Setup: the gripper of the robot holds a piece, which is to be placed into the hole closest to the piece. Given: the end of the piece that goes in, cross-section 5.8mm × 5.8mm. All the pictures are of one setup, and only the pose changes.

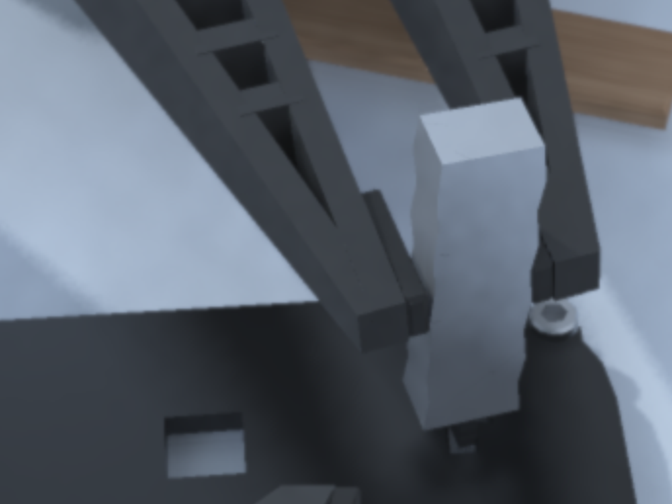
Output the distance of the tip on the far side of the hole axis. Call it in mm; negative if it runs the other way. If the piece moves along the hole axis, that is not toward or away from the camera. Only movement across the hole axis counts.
-0.3

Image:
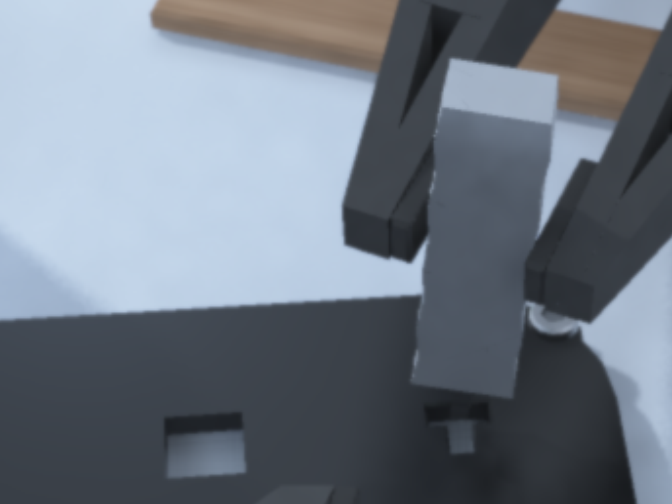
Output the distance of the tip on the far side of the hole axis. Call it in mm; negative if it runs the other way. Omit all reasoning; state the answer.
0.0

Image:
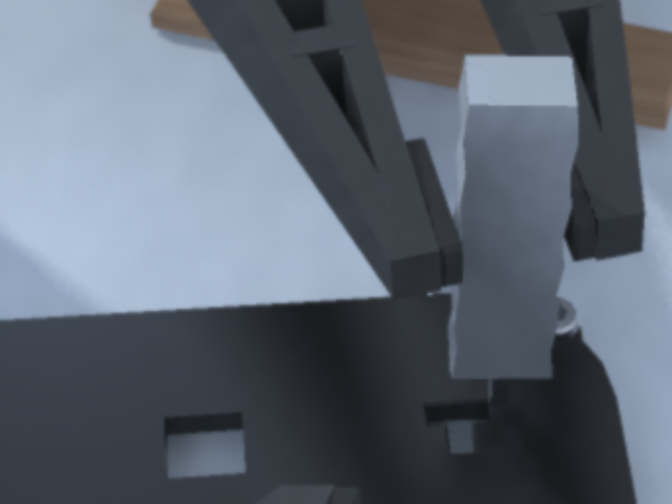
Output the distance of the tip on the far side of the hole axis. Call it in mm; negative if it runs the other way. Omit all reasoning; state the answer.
2.7

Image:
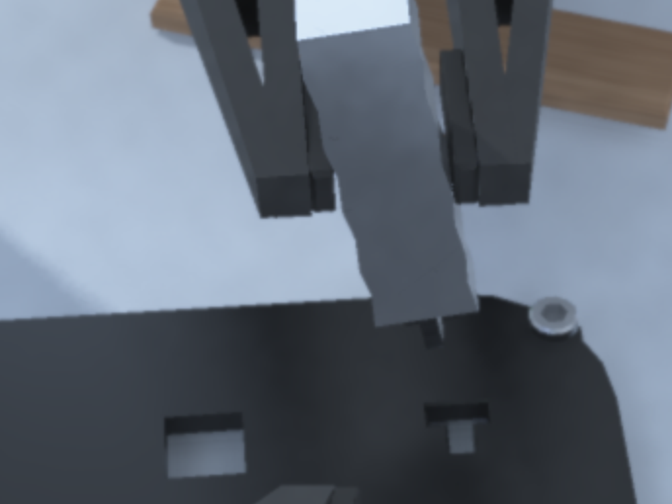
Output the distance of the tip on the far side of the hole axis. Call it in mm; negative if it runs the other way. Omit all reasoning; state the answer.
3.6

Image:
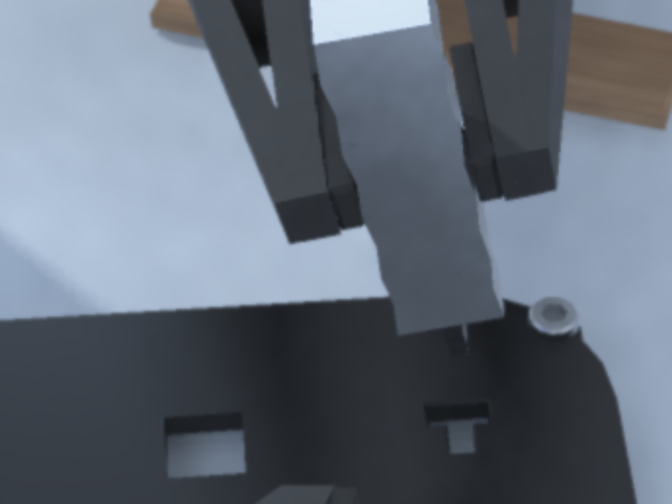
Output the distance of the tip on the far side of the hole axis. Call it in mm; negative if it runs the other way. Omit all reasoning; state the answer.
-1.4

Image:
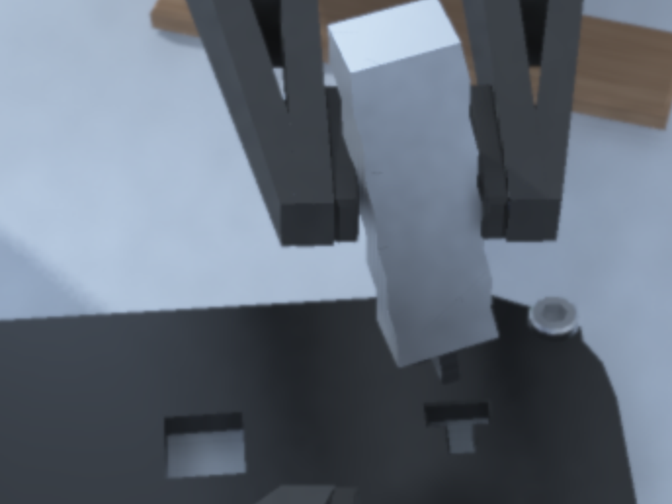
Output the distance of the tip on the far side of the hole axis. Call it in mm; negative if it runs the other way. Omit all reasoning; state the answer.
-1.4

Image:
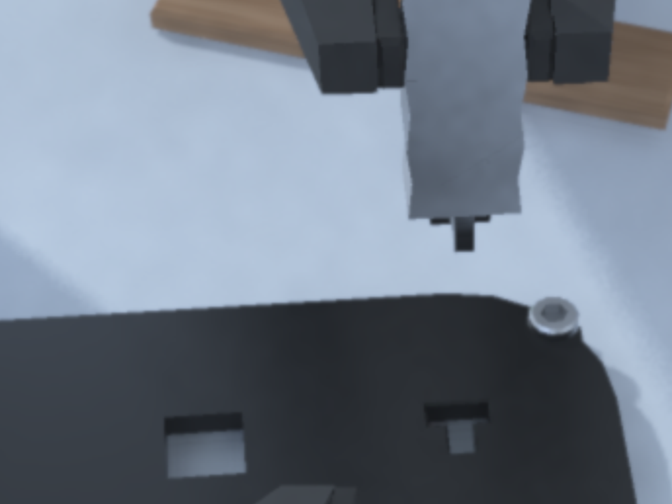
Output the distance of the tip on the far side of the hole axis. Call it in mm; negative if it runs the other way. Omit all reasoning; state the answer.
0.0

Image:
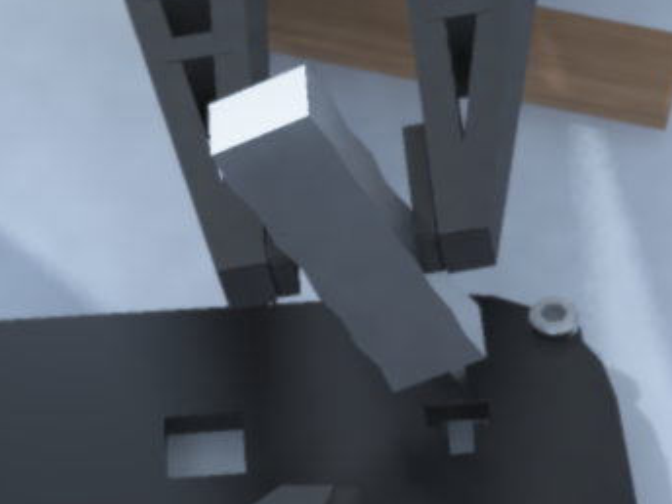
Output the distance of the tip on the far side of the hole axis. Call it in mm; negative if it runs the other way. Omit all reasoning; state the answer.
1.9
